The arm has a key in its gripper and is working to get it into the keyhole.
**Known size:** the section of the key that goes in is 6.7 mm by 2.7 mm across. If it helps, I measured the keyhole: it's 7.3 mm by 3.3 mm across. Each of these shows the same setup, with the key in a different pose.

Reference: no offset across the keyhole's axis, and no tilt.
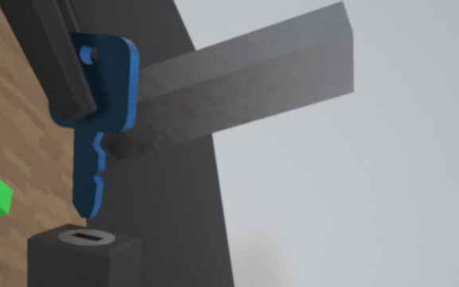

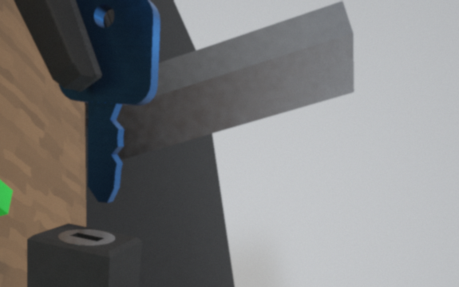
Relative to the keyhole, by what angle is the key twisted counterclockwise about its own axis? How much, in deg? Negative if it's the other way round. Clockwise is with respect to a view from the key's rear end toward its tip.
4.6

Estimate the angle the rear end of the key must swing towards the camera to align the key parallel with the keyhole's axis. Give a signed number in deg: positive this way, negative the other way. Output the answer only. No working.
2.8

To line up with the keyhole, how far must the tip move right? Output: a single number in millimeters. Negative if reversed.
-4

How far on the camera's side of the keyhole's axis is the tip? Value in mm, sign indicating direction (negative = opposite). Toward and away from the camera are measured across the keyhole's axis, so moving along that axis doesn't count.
10

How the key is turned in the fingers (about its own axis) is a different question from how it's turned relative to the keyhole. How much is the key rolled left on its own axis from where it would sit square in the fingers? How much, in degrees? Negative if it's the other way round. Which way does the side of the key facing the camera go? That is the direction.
-17.2
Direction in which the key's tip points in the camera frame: [-0.07, 0.97, 0.24]

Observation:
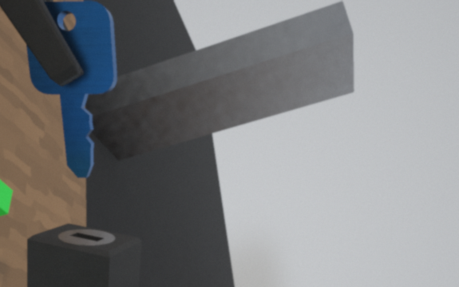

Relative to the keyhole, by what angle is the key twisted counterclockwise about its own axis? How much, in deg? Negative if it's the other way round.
17.2

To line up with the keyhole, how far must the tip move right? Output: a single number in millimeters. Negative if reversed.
1

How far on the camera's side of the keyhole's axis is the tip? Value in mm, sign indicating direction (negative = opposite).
-11

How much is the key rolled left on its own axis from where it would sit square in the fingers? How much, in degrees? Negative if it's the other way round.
5.0
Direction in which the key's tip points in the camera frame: [0.01, 0.96, 0.29]

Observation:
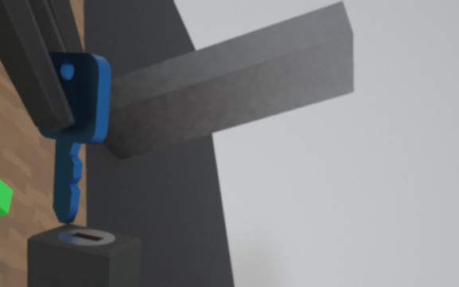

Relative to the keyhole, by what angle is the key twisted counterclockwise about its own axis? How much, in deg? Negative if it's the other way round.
-12.6

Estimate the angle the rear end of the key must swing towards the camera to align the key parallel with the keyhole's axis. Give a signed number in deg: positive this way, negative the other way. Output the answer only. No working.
2.2

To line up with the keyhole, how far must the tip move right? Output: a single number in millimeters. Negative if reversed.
5

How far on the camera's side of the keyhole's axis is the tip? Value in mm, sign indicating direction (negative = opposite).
-7

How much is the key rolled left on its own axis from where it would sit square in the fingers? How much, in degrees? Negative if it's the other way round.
12.6
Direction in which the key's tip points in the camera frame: [-0.12, 0.97, 0.23]

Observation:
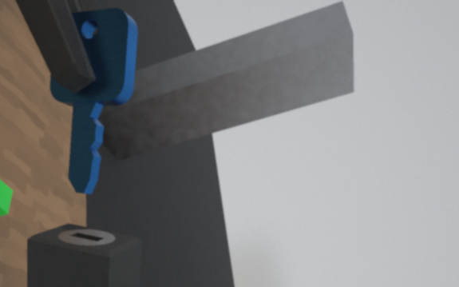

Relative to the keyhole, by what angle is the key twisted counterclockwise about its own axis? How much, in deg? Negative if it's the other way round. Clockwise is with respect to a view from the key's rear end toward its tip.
-4.4

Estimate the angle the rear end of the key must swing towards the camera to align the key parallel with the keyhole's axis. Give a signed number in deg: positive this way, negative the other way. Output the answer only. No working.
13.7

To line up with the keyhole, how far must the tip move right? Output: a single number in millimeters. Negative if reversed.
1

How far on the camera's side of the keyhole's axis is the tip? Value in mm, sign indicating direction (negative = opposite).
3

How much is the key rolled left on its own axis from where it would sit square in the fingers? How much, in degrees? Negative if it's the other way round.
0.0
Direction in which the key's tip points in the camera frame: [-0.08, 1.00, 0.04]

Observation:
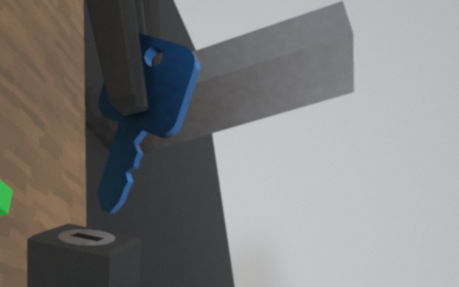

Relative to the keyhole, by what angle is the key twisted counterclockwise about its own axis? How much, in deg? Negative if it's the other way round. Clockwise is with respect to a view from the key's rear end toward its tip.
0.0

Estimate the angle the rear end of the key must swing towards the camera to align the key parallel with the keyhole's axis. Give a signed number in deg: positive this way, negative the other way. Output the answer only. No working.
5.5

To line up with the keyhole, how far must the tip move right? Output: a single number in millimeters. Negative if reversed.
-4

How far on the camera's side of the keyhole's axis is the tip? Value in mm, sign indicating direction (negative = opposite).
2

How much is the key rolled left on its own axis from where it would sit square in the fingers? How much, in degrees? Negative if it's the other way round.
0.0
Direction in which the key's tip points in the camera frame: [-0.33, 0.94, 0.12]

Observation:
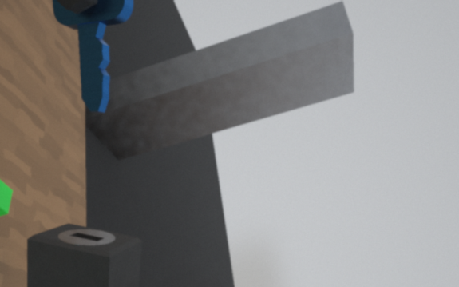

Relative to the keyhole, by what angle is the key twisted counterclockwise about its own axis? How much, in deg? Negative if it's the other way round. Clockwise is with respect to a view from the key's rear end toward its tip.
-2.7

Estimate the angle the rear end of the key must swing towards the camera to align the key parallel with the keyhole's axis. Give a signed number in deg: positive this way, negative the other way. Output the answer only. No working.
7.7

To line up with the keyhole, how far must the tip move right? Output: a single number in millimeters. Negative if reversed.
-1

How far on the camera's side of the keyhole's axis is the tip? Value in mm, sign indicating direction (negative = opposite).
-10
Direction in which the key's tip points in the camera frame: [0.01, 0.99, 0.17]
